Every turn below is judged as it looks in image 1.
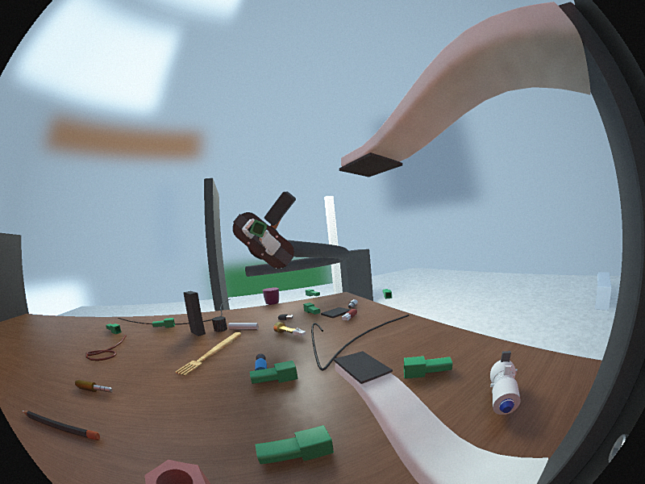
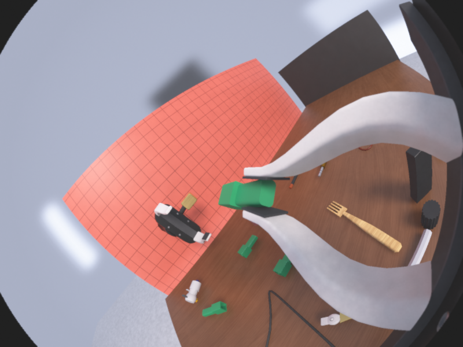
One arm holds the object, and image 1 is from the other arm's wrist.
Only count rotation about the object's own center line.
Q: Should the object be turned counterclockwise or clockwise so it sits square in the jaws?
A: Clockwise
